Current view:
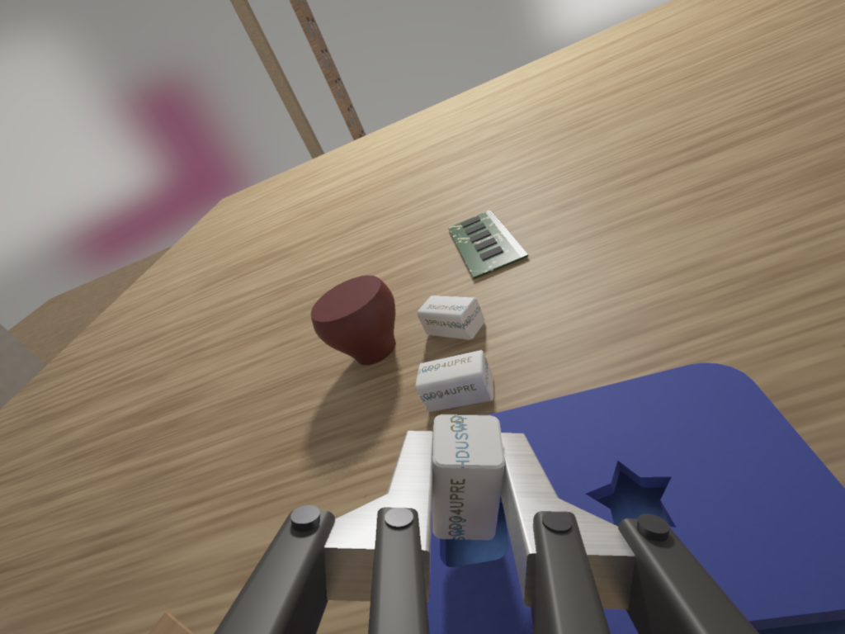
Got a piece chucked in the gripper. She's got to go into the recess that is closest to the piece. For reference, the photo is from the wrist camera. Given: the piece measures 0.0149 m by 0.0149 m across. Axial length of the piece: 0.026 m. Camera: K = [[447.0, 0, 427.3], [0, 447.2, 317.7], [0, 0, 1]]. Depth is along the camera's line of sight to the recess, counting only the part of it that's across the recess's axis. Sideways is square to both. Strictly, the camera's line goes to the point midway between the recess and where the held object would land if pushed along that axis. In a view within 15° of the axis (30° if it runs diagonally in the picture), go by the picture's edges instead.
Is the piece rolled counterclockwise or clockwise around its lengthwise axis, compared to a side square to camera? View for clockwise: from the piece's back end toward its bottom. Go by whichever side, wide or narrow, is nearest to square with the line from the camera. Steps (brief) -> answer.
Across its bottom, its midline runs from (435, 511) to (491, 512)
Square to the camera, that would run from (435, 508) to (491, 515)
So it's rolled about 5° counterclockwise
=> counterclockwise

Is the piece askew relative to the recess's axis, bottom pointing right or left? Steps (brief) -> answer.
Bottom at (463, 511)
20 mm back along its center line: (466, 458)
If it were straight, that would be at (434, 463)
The difference has a component of 30.1 px right
At about 4.47 px/mm, that's 30.1 / 4.47 = 6.7 mm
Its back end leans asin(6.7 / 20) = 20° that way, so its bottom points left
=> left

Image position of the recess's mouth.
(472, 528)

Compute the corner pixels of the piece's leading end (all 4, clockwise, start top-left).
(435, 487), (488, 488), (493, 539), (434, 537)

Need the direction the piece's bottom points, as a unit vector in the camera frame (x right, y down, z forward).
[0.00, 0.84, 0.54]

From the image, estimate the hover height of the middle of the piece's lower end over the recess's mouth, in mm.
7.6

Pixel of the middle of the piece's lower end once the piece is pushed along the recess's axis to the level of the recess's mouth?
(472, 528)

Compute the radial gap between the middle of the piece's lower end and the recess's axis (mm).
0.1
